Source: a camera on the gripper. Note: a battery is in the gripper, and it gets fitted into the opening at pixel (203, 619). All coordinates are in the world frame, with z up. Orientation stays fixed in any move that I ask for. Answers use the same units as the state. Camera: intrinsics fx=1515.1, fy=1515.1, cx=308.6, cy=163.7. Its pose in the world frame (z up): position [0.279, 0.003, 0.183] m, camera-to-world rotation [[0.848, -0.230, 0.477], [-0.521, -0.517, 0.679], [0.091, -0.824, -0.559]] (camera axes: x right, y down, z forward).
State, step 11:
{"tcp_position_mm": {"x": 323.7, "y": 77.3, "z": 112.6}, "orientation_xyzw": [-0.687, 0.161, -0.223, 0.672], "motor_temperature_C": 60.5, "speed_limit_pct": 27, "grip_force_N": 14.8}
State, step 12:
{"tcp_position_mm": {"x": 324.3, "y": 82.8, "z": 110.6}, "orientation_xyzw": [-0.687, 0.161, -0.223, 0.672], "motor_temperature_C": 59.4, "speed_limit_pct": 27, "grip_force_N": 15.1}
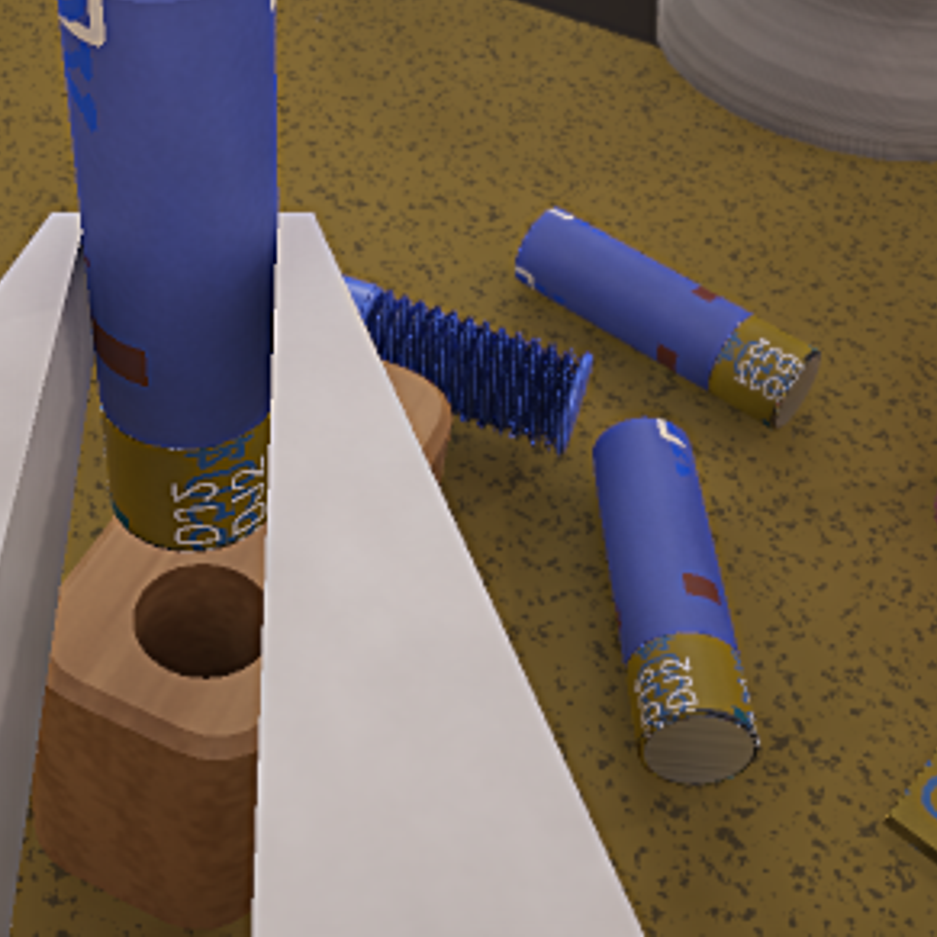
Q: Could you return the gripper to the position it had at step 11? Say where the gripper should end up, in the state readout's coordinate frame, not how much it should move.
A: {"x": 323.7, "y": 77.3, "z": 112.6}
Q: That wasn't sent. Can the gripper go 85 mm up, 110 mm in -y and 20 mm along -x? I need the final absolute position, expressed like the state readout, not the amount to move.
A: {"x": 304.3, "y": -27.2, "z": 195.6}
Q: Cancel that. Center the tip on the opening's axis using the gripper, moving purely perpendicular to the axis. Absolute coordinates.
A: {"x": 333.9, "y": 95.4, "z": 110.6}
